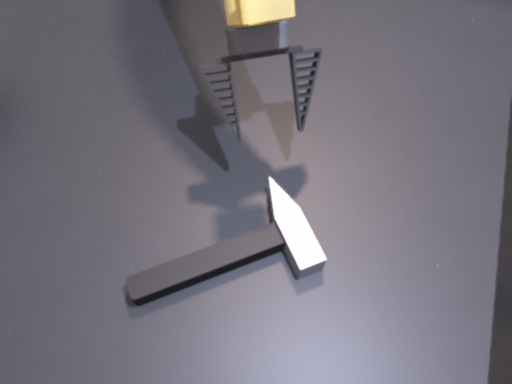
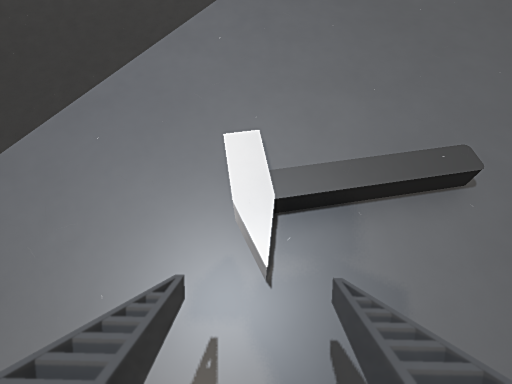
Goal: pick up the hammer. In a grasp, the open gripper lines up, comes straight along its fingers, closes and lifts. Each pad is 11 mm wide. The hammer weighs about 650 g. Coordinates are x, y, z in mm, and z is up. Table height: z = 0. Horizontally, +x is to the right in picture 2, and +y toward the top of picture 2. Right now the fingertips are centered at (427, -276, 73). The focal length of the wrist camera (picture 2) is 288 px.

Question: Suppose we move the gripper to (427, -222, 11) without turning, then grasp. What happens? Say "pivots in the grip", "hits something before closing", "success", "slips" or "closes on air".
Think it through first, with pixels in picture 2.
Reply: Open fingertips: (213, 232) and (302, 234)
Their height above the table: 11 mm
Way in: clear.
The fingers overlap it by 28 mm from their tips.
Width at the pads: 20 mm
Once gripped, the pads press on it about 15° from head-on.
Weight: about 650 g
Center of mass: (261, 187)
That's more twist than the pads can resist.
Answer: pivots in the grip

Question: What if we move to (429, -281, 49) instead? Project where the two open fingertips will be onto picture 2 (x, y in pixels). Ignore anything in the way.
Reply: (198, 309) and (327, 312)

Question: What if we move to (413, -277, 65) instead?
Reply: (158, 294) and (298, 297)
